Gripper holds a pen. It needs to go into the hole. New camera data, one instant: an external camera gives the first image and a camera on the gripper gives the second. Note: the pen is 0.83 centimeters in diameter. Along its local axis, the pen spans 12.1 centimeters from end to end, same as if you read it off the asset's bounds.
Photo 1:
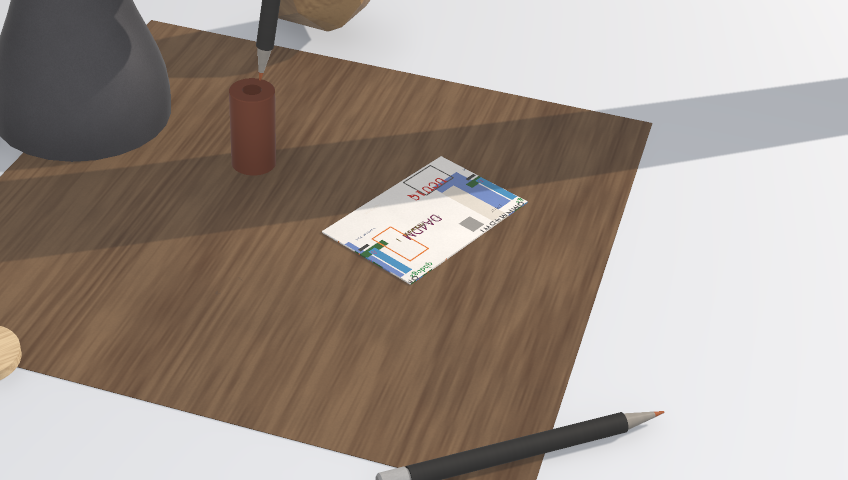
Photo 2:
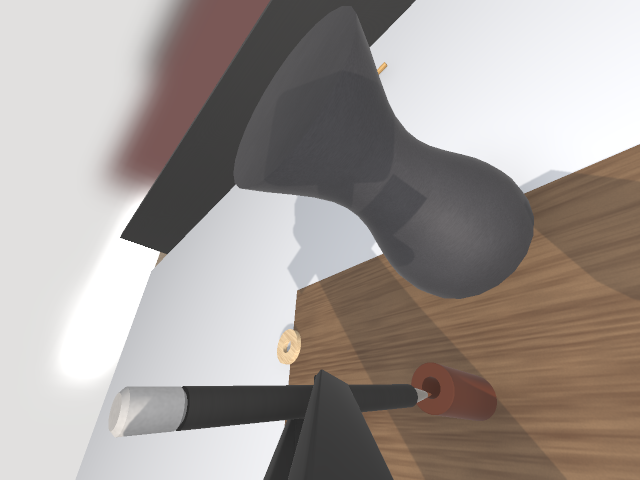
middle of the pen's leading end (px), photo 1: (260,80)
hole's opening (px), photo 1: (251,89)
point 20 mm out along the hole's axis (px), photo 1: (251,52)
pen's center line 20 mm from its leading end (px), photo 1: (265,43)
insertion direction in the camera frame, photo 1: [-0.05, 0.79, 0.61]
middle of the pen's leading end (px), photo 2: (430,394)
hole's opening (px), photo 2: (431,387)
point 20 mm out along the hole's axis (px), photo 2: (404,381)
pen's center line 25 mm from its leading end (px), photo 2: (399,396)
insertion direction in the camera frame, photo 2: [0.75, 0.38, 0.54]
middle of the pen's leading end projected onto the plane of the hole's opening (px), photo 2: (436,395)
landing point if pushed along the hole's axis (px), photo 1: (260,88)
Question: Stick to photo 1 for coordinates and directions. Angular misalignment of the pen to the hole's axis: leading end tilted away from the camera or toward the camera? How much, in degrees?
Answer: 0°
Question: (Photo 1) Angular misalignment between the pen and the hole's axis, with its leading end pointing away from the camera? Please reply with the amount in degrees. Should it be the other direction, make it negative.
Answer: 0
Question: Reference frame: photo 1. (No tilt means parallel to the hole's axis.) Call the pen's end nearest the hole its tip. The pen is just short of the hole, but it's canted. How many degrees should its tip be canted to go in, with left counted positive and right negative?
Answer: -8°
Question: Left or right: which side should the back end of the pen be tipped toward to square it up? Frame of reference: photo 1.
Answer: Left
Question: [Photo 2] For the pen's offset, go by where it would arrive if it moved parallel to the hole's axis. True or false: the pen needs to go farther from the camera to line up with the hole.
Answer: True
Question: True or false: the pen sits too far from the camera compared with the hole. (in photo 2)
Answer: False
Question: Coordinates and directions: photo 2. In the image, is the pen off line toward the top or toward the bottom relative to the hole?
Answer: Toward the bottom
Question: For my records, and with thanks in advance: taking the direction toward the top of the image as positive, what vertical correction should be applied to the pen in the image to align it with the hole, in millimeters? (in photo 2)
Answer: +2.8 mm
